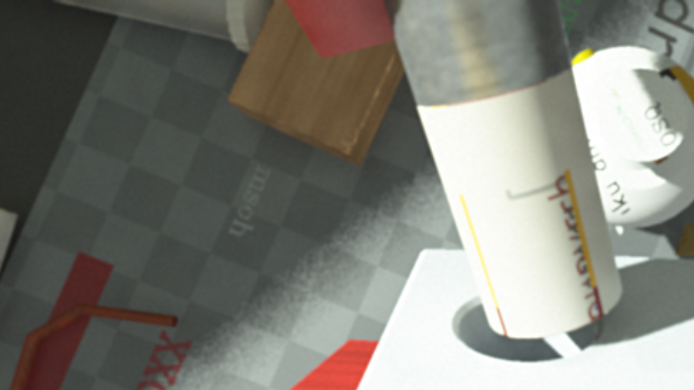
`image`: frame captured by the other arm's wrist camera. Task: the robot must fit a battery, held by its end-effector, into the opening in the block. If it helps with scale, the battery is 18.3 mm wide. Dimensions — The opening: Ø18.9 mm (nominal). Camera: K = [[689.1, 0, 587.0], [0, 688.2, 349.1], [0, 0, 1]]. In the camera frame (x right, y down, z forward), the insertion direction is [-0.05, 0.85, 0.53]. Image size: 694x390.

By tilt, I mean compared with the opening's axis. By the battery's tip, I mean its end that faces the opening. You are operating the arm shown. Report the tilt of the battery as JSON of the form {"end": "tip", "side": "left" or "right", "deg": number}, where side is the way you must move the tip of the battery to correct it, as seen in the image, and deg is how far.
{"end": "tip", "side": "left", "deg": 15}
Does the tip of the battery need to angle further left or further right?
Further left
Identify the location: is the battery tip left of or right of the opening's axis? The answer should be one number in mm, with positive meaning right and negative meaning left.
3.7
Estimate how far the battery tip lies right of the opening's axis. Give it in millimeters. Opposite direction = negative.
3.7
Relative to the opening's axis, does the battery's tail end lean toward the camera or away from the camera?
away
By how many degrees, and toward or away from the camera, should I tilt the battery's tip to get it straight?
3 degrees, away from the camera.
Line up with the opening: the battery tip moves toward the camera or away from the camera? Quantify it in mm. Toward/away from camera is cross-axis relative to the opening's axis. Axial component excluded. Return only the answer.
toward, 0.4 mm
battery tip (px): (556, 305)
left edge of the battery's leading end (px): (490, 319)
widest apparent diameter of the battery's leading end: 135 px
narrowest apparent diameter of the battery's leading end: 57 px
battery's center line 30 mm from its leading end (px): (492, 73)
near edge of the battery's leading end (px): (555, 337)
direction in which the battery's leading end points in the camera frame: [0.22, 0.85, 0.48]
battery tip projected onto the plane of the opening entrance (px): (555, 320)
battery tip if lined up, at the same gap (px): (528, 305)
